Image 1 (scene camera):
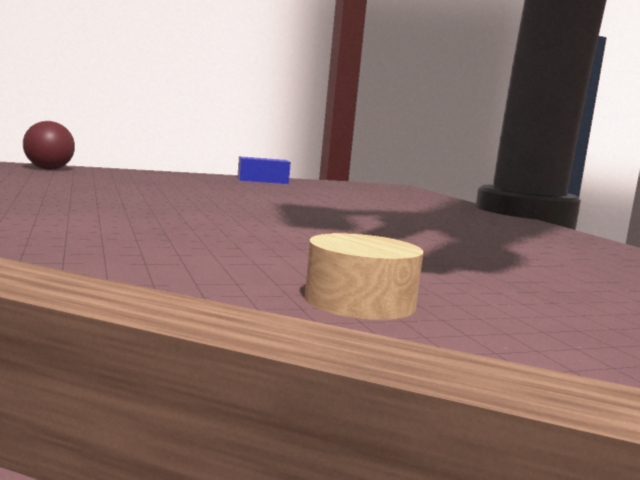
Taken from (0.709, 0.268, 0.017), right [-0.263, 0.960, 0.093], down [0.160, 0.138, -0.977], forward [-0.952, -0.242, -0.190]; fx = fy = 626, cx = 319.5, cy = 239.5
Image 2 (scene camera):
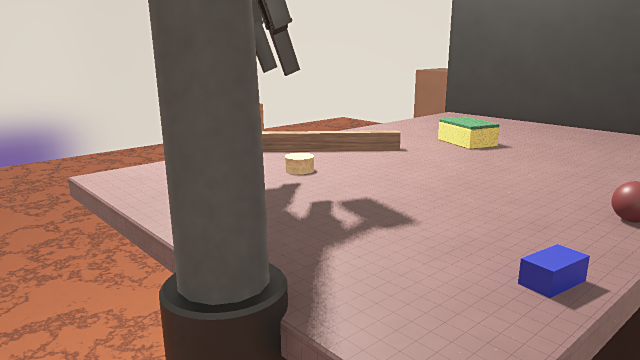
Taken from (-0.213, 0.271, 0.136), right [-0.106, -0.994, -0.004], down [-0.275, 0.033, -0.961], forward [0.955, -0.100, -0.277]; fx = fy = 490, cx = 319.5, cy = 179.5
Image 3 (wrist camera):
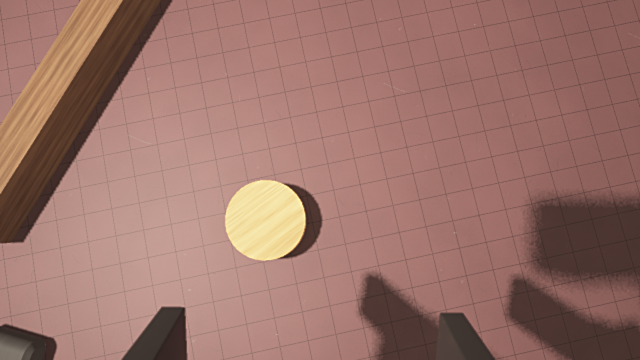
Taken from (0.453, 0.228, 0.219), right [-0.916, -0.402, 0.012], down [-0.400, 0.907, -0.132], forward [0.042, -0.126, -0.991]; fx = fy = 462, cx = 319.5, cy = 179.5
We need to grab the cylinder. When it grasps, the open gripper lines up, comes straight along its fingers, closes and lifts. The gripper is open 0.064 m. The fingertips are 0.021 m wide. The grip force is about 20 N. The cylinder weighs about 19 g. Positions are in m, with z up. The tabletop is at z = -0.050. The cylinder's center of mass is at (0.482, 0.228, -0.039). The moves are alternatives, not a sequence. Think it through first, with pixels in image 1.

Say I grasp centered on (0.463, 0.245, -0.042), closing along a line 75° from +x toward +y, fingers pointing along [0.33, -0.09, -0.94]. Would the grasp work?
Open fingertips: (342, 261) and (491, 293)
Their height above the table: 0.008 m
Way in: clear.
The fingers overlap it by 0.012 m from their tips.
They meet a corner or a slope.
That's too steep for friction to hold.
Answer: No.

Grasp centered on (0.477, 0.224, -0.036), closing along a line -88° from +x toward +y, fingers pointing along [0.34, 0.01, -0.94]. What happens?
Open fingertips: (277, 250) and (439, 273)
Their height above the table: 0.014 m
Way in: clear.
The fingers overlap it by 0.012 m from their tips.
Width at the pads: 0.042 m
Once gripped, the pads press on it head-on.
Weight: about 19 g
Center of mass: (363, 273)
The pads can hold that.
Answer: It's held firmly, and lifts cleanly.
